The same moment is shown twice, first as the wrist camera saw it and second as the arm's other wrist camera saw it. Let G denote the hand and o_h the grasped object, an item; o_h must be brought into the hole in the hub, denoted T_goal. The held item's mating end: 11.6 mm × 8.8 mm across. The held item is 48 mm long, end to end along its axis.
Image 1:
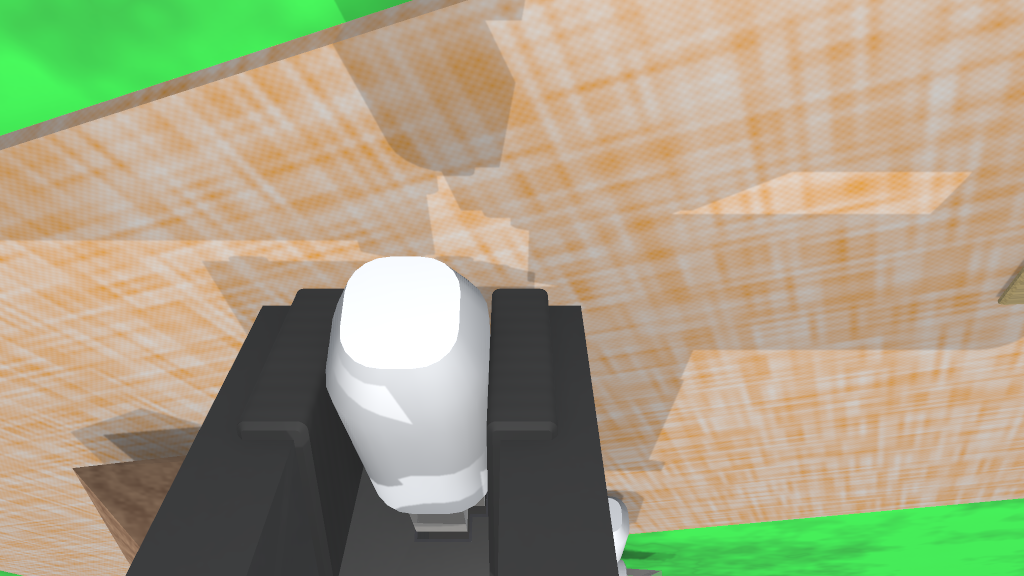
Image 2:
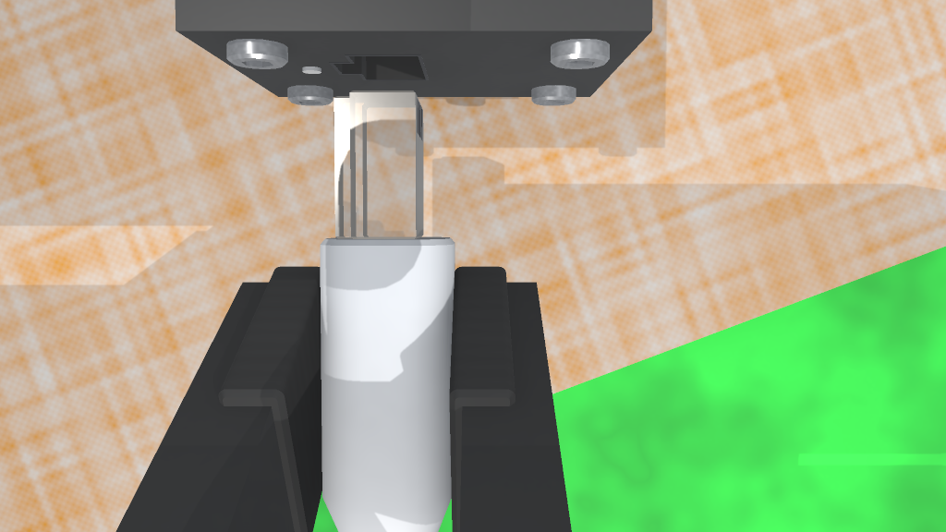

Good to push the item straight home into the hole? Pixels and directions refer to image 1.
Yes. It's lined up and straight, so slide it straight in.
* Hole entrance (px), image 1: (445, 494)
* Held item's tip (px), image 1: (444, 487)
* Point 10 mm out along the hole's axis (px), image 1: (439, 471)
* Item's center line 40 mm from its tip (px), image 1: (411, 354)
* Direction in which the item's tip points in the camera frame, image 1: [0.00, 0.53, 0.85]
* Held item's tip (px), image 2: (389, 99)
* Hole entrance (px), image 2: (390, 68)
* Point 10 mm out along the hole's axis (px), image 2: (390, 161)
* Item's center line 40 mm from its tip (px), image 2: (391, 463)
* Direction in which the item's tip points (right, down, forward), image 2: [0.00, -1.00, -0.05]
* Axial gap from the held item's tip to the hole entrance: 3.4 mm
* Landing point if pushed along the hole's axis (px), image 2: (389, 68)
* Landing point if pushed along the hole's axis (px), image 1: (445, 495)
